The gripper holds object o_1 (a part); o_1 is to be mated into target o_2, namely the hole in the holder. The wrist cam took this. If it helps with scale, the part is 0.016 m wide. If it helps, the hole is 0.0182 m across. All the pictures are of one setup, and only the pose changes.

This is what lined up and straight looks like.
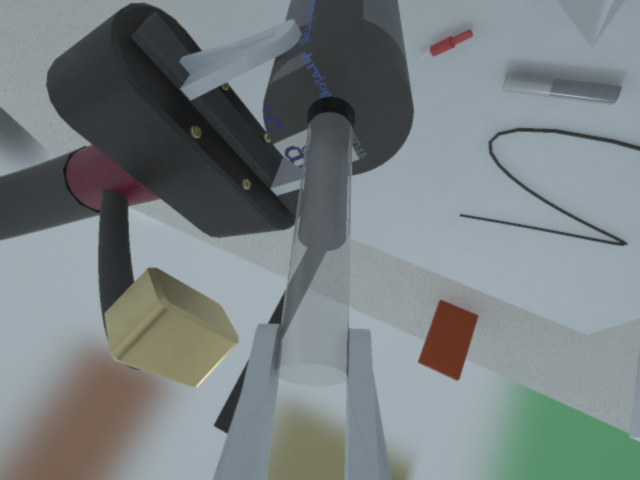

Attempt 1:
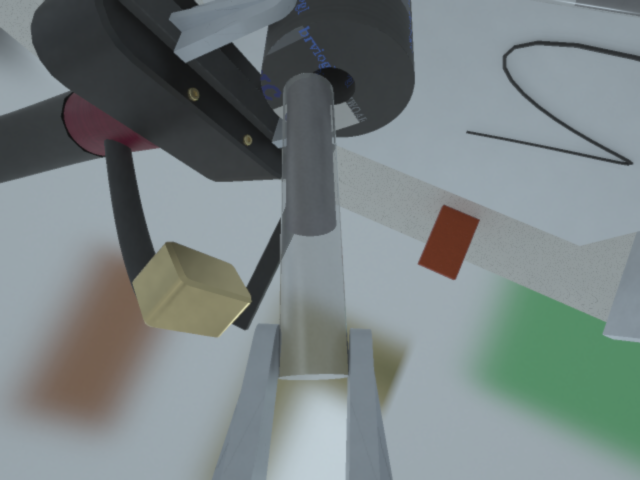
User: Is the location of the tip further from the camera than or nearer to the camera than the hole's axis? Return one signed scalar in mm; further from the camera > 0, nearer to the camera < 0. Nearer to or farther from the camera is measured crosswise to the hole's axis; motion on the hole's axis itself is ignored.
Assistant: -11.1
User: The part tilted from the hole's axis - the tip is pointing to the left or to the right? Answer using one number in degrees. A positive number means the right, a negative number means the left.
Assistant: -5
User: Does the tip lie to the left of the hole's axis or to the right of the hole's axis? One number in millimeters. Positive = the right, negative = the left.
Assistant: -7.5
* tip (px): (308, 91)
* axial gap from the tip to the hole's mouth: 13.3 mm

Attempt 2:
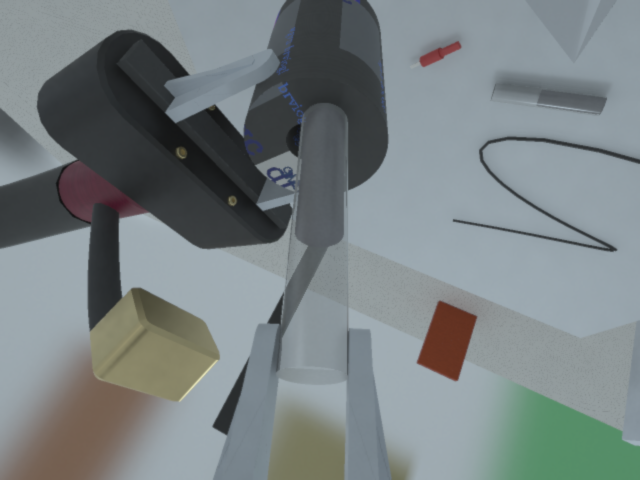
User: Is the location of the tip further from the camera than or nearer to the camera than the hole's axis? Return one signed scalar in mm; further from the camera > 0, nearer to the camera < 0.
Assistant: -13.1
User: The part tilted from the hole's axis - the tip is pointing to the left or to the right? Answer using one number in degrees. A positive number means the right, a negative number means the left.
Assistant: -2
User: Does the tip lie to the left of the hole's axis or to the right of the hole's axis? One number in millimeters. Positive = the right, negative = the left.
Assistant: 4.7
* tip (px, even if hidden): (324, 120)
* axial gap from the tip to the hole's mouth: 3.6 mm

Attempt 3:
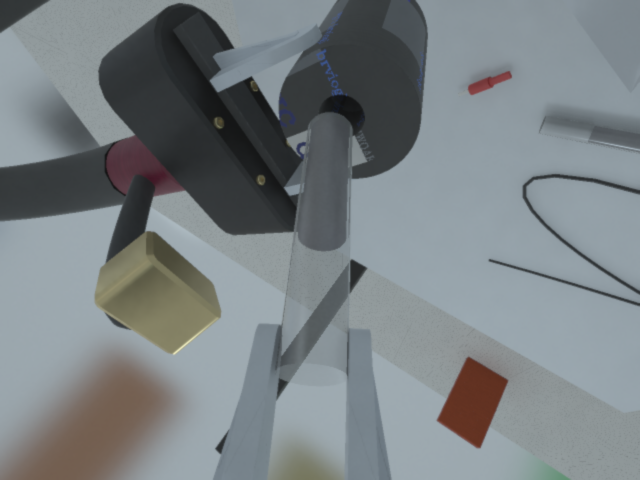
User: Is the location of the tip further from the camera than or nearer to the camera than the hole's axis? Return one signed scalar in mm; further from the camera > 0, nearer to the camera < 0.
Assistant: -1.4
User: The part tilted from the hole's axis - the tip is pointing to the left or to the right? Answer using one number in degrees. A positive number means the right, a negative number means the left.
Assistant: -10
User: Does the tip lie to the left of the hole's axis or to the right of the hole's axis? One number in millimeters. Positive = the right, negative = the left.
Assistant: -2.2
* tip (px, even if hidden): (330, 130)
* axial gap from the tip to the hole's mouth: 13.4 mm

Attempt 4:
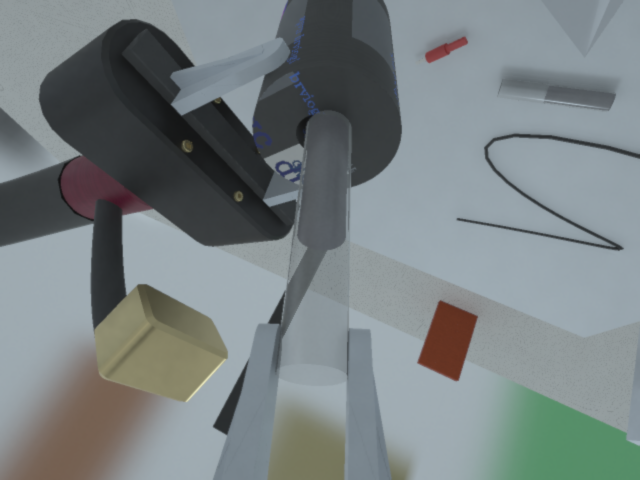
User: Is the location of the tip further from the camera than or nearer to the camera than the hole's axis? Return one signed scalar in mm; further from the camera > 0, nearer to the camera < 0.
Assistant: -5.3
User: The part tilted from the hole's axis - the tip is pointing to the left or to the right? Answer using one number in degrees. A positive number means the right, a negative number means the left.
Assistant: 0
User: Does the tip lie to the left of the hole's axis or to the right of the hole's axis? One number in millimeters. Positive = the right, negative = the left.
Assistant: 3.0
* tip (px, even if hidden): (329, 128)
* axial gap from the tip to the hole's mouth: 2.6 mm

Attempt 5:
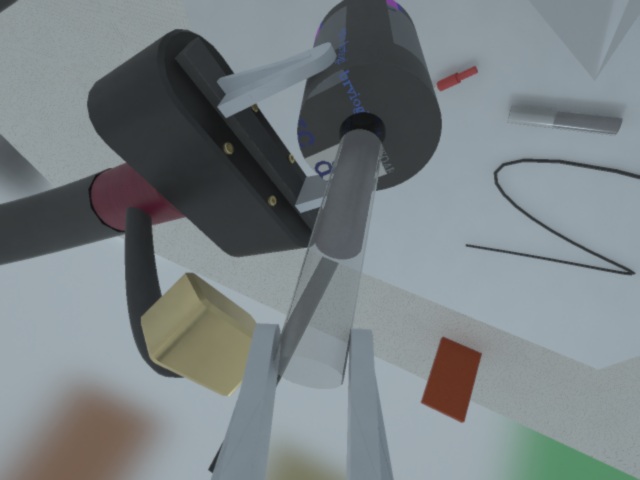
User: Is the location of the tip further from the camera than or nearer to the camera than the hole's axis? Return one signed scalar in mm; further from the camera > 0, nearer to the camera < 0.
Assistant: -0.4
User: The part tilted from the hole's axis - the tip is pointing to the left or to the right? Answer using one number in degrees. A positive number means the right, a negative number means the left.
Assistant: 8
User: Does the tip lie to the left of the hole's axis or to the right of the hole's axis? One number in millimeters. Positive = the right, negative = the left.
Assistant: -0.6
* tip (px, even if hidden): (361, 147)
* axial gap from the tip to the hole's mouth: 9.8 mm

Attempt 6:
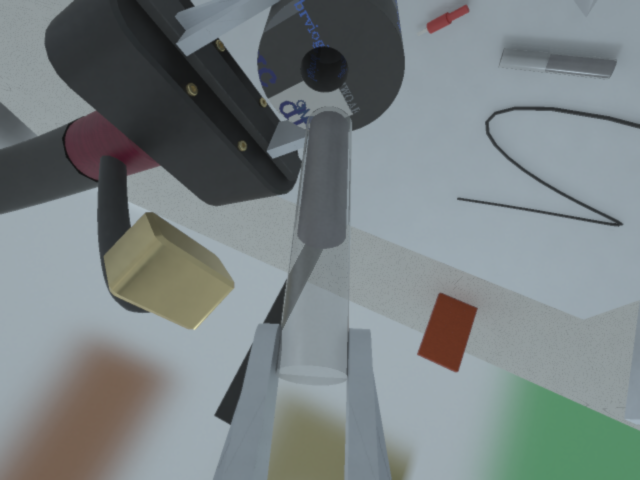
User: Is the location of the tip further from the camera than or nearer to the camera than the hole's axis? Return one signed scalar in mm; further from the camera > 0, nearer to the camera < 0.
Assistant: 6.2
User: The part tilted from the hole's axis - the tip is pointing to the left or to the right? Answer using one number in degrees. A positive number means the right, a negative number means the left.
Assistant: 0
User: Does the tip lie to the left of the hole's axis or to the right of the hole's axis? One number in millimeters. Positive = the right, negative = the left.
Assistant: 3.7
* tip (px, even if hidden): (329, 124)
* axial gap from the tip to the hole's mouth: 23.5 mm

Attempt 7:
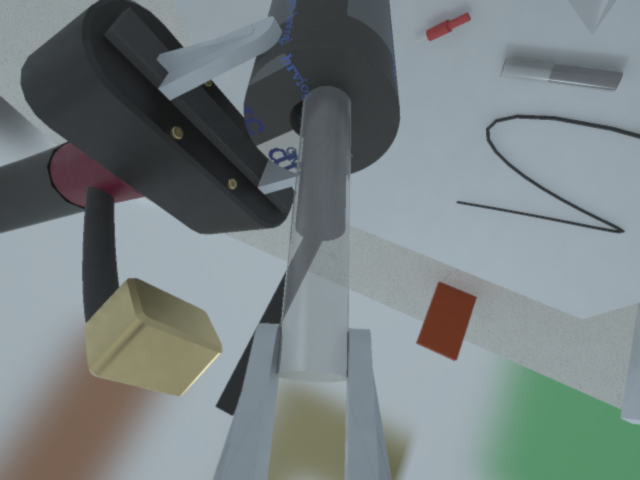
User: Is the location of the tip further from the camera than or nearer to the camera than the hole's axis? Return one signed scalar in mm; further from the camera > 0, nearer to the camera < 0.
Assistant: -8.7
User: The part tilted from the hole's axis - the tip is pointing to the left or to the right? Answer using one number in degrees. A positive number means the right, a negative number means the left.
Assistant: -1
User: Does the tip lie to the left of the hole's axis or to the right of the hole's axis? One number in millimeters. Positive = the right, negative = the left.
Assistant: 3.8
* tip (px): (327, 104)
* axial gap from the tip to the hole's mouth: 1.8 mm
